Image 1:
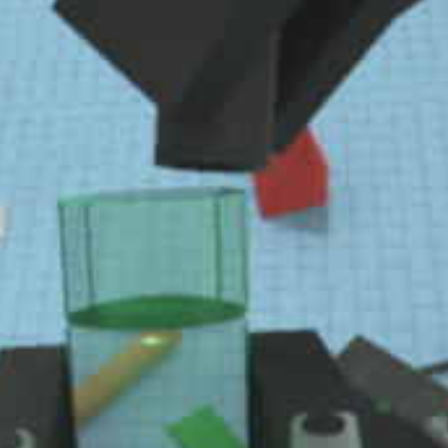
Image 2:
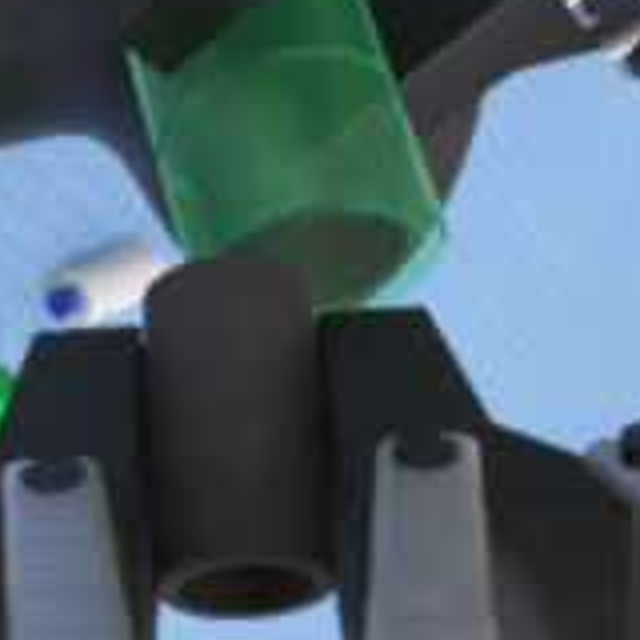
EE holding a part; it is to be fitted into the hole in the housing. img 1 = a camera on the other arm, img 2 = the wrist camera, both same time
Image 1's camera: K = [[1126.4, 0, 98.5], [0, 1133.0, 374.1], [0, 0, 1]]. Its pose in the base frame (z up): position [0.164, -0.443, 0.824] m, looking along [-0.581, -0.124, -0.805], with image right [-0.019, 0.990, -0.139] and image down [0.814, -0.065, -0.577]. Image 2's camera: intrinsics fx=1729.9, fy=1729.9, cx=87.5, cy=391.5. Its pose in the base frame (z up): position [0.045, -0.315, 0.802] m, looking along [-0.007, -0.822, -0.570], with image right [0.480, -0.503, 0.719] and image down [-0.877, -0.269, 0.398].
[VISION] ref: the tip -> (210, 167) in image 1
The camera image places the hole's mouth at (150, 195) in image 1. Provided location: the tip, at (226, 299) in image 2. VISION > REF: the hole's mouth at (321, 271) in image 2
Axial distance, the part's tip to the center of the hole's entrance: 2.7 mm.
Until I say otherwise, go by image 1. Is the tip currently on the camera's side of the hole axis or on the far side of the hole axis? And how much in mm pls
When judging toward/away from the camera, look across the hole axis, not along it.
Far side, 6.6 mm
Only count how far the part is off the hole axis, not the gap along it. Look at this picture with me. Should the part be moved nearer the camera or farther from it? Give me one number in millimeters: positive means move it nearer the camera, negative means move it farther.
+6.6 mm
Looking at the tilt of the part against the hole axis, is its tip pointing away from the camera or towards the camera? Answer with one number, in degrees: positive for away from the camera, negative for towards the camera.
-9
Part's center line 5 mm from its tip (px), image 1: (213, 127)
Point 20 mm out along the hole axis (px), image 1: (143, 27)
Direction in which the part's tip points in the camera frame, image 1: [-0.06, 1.00, 0.08]
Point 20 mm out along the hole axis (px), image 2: (383, 466)
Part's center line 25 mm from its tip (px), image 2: (244, 563)
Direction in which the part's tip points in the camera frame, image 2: [-0.02, -0.89, 0.46]
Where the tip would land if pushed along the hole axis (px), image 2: (219, 273)
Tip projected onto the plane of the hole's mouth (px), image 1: (211, 188)
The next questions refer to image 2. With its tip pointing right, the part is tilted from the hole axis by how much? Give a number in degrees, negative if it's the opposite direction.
+10
